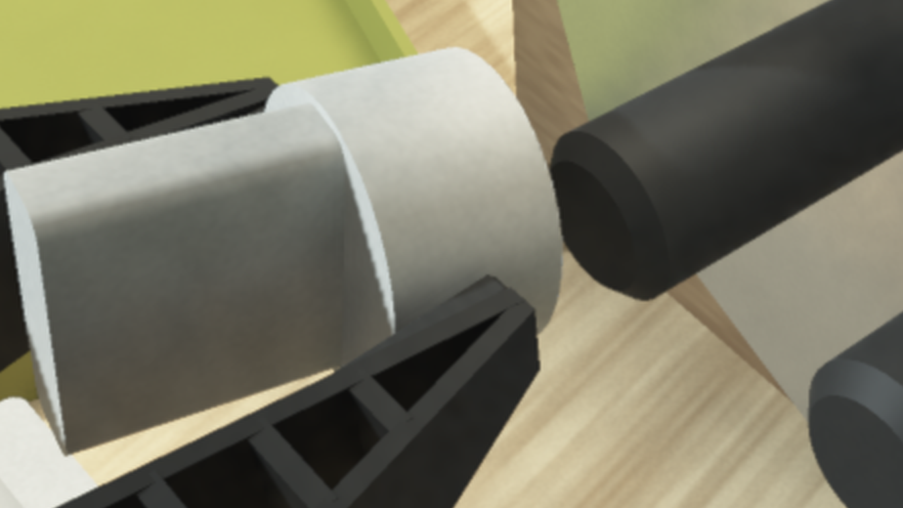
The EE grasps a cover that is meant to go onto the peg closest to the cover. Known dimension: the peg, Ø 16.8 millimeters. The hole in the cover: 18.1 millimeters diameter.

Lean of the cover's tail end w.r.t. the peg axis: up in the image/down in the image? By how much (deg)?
10 deg up
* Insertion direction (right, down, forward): [0.76, -0.42, 0.50]
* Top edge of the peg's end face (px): (556, 162)
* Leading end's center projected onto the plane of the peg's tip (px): (544, 165)
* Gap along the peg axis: 0.63 cm
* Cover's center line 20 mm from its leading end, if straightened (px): (283, 298)
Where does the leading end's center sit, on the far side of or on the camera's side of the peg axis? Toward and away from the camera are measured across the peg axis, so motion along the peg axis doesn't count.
Far side
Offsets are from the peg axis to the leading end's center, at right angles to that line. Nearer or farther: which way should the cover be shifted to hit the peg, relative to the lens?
Nearer
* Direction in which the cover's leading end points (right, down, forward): [0.82, -0.25, 0.52]
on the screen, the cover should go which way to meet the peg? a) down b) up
a
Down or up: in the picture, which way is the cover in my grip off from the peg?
up
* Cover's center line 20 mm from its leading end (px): (267, 256)
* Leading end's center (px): (486, 194)
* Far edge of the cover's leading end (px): (435, 224)
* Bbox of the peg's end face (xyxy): [547, 160, 636, 291]
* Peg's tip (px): (590, 226)
